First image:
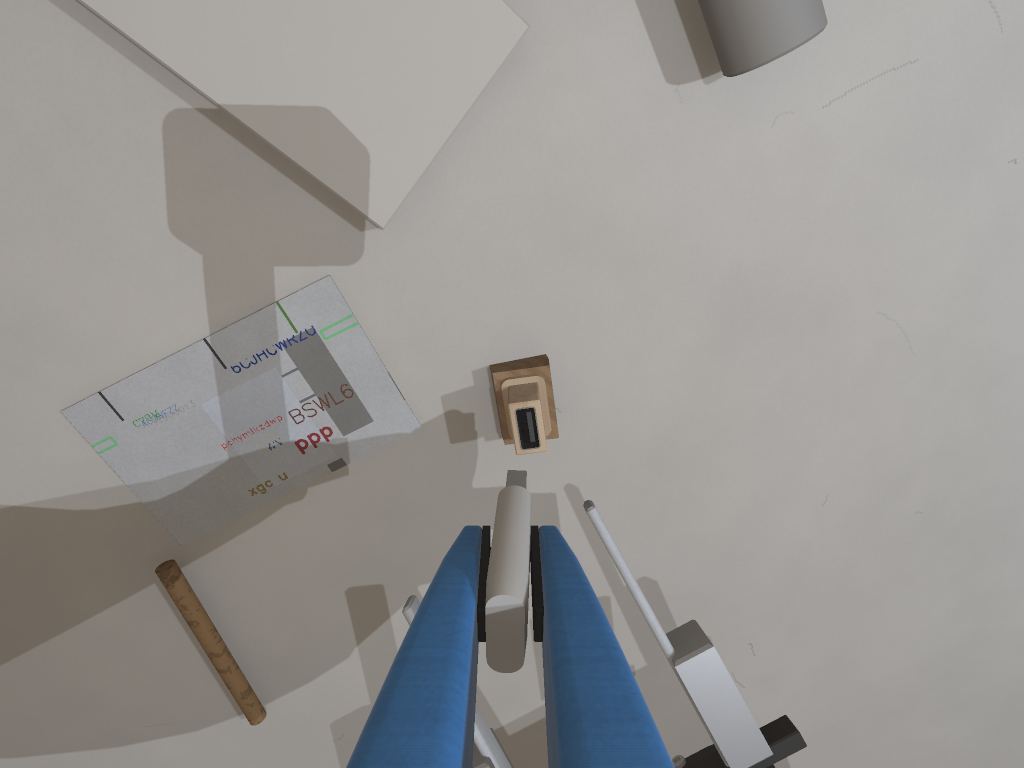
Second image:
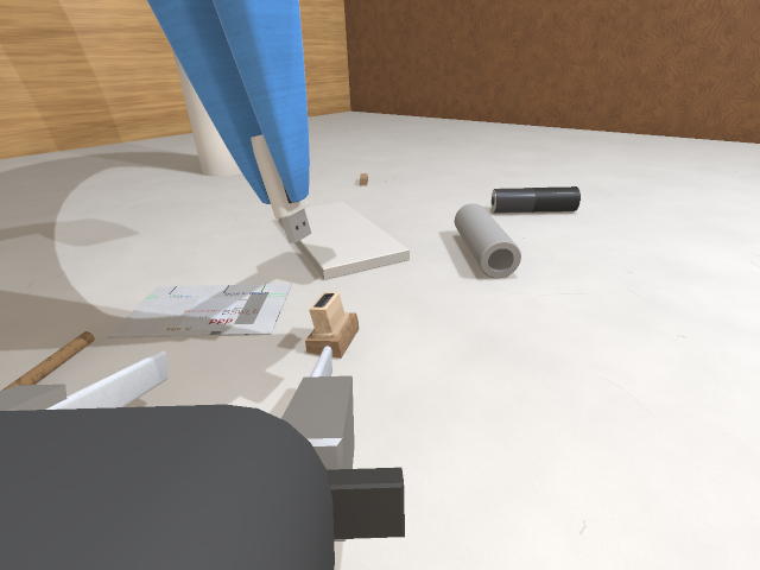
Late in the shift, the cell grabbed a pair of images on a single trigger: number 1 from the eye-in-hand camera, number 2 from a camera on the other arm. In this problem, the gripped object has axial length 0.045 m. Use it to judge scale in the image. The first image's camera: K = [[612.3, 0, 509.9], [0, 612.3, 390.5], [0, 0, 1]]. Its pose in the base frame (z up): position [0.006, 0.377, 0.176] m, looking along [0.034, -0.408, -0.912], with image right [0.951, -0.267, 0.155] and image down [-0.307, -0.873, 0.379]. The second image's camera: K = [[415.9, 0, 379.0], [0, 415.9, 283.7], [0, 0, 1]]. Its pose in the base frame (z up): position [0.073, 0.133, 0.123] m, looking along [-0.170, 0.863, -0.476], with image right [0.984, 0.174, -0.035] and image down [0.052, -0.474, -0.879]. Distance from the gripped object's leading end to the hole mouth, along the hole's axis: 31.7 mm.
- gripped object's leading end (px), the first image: (517, 491)
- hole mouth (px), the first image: (527, 428)
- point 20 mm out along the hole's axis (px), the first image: (529, 465)
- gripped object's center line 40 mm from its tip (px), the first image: (506, 613)
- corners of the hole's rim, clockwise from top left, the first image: (515, 409), (534, 407), (539, 447), (521, 449)
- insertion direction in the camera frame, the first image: [0.00, -0.41, 0.91]
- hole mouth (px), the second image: (324, 300)
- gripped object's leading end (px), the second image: (300, 238)
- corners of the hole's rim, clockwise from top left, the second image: (324, 293), (334, 293), (323, 306), (313, 306)
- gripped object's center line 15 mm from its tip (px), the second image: (290, 205)
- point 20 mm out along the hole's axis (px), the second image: (313, 261)
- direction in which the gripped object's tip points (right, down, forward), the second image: [0.22, 0.90, 0.38]
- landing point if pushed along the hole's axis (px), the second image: (318, 300)
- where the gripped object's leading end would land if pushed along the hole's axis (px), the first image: (516, 429)

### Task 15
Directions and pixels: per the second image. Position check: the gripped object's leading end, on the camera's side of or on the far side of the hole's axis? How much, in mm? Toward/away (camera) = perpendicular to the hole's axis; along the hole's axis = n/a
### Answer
far side, 1.9 mm

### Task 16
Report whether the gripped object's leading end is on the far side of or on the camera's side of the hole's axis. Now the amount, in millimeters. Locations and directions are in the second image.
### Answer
far side, 1.9 mm

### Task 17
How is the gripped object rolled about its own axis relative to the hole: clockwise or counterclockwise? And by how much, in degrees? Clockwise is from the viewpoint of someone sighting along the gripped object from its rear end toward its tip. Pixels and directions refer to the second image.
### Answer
clockwise, 8°

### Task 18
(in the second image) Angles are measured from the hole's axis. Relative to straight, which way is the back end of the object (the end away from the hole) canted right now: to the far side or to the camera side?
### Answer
Far side

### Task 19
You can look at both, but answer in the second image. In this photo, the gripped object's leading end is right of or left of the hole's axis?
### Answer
left

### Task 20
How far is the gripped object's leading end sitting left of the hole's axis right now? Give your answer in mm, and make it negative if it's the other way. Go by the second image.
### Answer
2.8
